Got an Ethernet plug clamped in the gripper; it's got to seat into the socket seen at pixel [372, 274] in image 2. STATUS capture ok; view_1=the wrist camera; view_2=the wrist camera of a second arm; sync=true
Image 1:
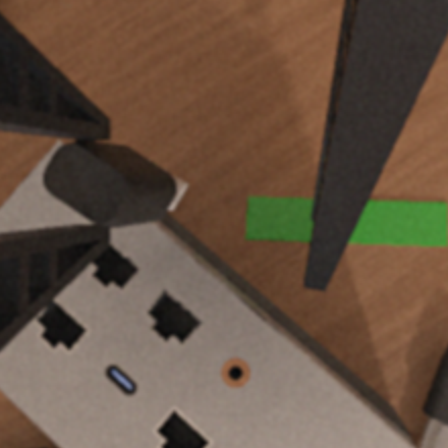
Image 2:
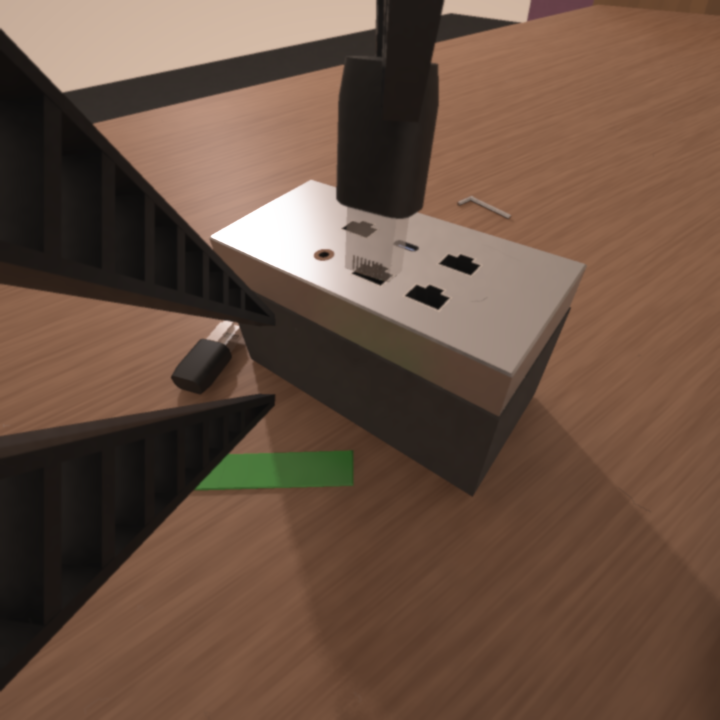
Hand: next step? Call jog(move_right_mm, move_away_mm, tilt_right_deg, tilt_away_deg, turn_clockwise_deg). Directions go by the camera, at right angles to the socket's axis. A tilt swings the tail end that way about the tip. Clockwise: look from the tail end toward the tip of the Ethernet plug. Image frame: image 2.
jog(-0.4, 31.0, -6, -9, 7)
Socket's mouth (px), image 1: (173, 317)
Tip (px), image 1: (160, 183)
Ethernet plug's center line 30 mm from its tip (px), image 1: (107, 183)
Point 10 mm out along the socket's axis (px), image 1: (165, 319)
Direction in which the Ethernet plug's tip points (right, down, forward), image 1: [0.20, 0.00, 0.98]
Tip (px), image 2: (373, 270)
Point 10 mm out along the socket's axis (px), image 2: (371, 247)
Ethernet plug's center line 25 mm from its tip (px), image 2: (383, 153)
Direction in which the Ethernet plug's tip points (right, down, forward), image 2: [-0.06, 0.78, 0.63]
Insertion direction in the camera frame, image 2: [0.05, 0.68, 0.73]
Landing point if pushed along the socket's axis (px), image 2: (375, 341)
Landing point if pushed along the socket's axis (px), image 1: (179, 196)
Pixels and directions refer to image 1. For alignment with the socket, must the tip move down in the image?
Yes
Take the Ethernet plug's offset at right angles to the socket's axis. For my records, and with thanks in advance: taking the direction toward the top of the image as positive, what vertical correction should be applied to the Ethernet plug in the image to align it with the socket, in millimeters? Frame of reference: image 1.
-31.0 mm
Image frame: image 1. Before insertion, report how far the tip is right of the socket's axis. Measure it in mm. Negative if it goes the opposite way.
1.1
